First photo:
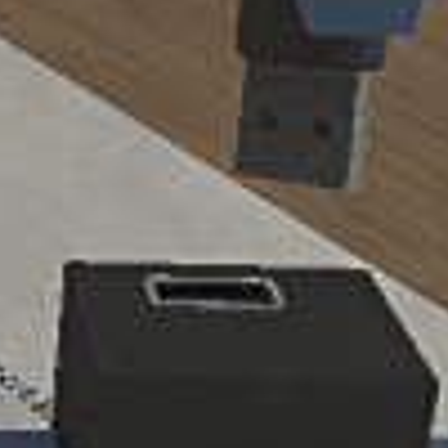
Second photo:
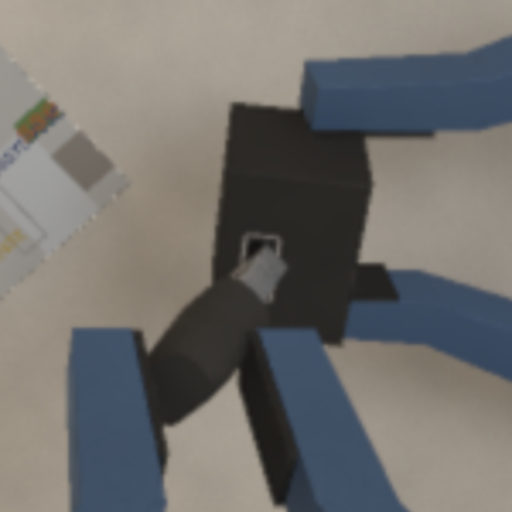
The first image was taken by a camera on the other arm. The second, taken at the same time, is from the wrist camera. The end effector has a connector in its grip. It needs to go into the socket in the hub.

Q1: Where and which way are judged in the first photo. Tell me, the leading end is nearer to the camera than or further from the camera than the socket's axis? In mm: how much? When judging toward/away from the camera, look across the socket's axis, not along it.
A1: 3.8 mm further
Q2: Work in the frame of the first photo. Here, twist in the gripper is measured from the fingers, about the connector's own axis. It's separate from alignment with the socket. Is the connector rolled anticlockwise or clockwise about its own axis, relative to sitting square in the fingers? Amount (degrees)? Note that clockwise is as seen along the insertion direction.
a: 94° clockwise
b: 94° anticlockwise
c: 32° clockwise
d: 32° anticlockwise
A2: c
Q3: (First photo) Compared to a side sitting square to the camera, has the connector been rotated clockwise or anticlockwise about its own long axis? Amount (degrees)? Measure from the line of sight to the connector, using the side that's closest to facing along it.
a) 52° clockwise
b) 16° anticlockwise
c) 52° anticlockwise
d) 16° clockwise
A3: d
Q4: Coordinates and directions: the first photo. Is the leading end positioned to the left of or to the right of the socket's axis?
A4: right
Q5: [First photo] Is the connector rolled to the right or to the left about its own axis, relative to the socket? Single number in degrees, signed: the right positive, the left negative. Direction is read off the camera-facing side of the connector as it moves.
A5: -33
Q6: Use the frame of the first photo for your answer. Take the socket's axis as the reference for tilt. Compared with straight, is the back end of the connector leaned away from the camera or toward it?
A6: Away from the camera
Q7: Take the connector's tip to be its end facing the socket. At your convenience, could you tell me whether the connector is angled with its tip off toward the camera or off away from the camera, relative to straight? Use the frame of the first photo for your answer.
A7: Toward
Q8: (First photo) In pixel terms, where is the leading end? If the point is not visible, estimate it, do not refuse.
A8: (294, 182)
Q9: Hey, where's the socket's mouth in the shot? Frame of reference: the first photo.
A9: (213, 292)
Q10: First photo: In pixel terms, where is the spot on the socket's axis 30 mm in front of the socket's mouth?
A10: (248, 12)
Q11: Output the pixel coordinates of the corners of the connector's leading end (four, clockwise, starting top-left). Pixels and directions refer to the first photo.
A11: (229, 174), (243, 173), (359, 190), (348, 191)
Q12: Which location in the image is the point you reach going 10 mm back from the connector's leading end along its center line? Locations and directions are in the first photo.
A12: (305, 83)
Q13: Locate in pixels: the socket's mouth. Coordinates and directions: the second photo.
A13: (258, 268)
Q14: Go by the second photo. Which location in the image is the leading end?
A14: (252, 276)
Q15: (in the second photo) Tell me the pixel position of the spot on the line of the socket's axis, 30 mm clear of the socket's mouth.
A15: (260, 402)
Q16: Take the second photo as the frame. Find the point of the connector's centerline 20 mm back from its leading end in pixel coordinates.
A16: (203, 345)
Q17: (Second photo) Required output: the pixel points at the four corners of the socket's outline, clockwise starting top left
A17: (247, 235), (277, 239), (268, 299), (239, 295)
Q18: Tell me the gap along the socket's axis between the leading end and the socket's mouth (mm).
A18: 11.6
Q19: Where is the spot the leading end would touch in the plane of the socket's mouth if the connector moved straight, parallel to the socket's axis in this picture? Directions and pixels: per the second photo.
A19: (252, 230)
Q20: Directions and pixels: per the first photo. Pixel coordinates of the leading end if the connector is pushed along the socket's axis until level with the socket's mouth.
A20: (279, 285)
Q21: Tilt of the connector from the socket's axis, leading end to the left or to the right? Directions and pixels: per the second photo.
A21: right
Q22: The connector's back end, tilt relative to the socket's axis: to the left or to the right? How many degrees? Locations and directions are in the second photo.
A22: 19° left
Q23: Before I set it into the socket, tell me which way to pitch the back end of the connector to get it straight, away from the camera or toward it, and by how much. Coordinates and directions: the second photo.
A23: Away from the camera by 8°
